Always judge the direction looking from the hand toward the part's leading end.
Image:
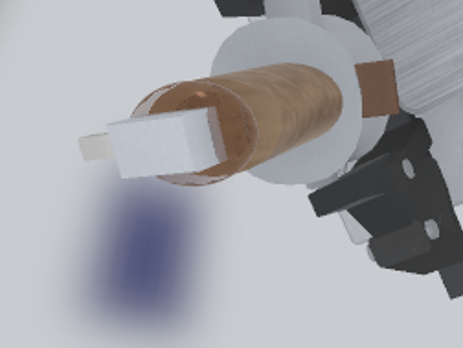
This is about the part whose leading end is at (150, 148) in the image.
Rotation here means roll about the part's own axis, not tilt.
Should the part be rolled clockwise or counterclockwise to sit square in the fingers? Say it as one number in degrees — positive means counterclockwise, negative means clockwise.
-17
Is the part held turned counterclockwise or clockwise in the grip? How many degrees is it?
counterclockwise, 17 deg
